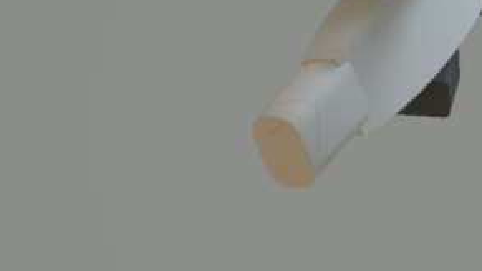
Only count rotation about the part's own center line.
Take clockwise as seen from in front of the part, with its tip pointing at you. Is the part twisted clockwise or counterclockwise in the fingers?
counterclockwise

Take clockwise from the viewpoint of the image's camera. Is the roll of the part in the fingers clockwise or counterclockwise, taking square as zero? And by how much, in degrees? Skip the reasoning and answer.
15.6° counterclockwise
